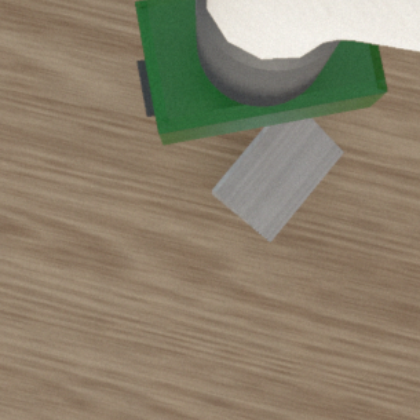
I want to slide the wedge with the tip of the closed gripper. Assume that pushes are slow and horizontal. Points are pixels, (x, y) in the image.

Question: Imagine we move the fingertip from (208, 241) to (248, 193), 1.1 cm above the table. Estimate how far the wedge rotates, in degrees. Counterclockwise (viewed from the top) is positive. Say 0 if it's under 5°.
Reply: 0
